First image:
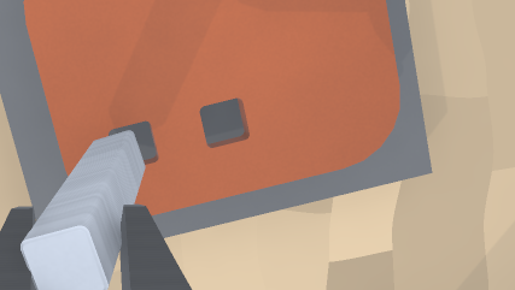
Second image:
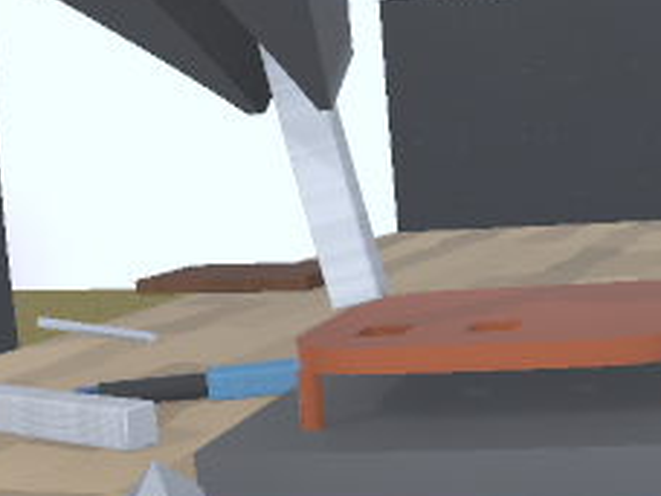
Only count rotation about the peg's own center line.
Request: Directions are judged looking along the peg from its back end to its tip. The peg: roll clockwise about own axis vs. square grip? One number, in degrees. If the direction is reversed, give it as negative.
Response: -18.7
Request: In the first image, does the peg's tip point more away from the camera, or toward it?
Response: Away
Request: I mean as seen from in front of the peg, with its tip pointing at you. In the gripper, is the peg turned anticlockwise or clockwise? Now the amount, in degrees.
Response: 18.7° clockwise
